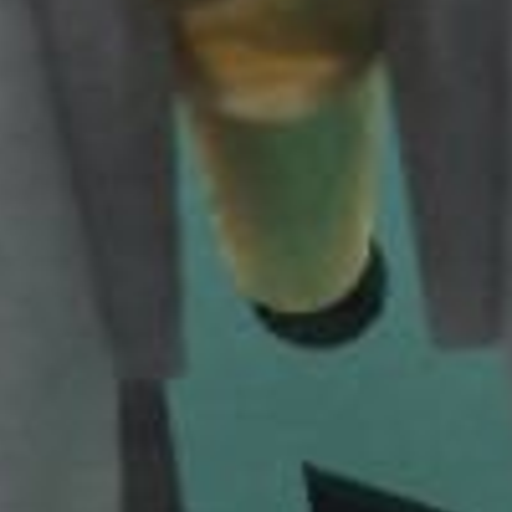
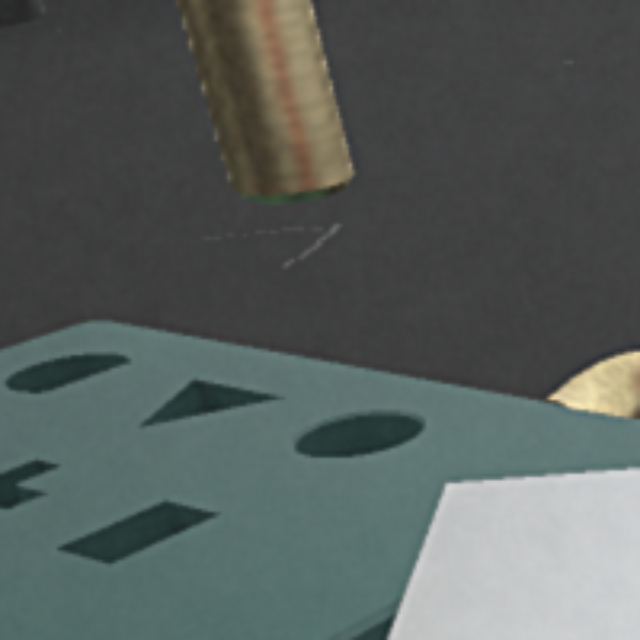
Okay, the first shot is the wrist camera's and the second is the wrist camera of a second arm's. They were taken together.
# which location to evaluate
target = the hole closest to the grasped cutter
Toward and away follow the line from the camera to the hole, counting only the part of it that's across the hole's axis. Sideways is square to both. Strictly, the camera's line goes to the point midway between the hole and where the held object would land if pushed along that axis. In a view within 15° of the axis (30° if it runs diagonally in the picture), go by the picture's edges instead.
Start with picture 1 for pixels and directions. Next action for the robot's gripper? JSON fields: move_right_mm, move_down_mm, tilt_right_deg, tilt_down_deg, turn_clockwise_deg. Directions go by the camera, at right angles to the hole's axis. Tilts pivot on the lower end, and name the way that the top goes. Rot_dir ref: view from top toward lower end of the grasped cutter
{"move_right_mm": 1.1, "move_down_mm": -1.7, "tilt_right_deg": 0, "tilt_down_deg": 0, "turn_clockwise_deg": 0}
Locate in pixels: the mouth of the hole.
[318, 279]
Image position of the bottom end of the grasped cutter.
[296, 245]
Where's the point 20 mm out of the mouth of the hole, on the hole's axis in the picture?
[314, 211]
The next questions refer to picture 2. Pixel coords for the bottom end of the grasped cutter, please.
[296, 192]
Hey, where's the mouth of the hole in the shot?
[358, 433]
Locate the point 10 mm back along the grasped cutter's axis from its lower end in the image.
[257, 50]
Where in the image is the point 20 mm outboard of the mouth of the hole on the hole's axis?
[289, 177]
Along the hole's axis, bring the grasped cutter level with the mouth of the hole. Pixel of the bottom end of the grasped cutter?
[358, 424]
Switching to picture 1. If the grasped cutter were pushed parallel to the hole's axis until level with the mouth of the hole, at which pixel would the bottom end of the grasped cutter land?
[302, 303]
